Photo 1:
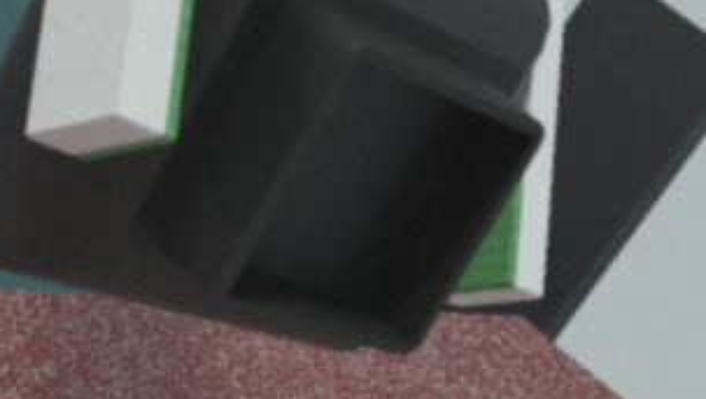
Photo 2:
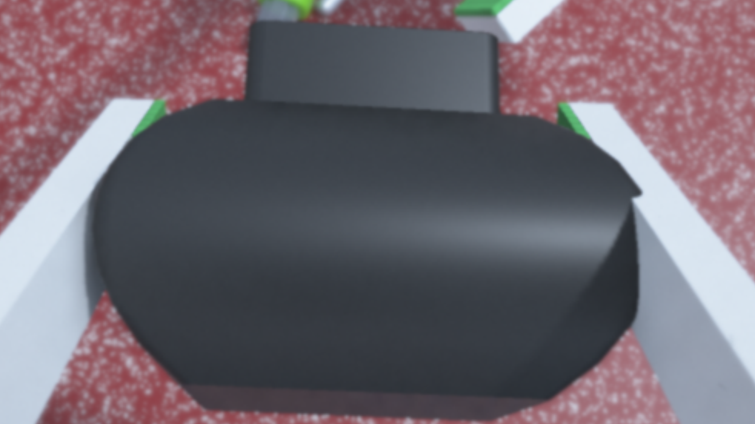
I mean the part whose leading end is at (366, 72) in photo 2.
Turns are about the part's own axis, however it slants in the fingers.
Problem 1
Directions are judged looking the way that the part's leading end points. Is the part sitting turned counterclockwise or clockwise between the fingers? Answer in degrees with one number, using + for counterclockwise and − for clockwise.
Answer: -4

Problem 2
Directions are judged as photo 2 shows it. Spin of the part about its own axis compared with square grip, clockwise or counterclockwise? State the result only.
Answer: Clockwise

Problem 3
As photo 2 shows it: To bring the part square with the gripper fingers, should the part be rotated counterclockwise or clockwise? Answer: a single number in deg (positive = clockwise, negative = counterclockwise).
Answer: -4

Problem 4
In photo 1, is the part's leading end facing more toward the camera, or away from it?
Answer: Toward

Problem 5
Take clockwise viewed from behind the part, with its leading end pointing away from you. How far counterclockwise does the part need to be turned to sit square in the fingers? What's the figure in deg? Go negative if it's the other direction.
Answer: +4
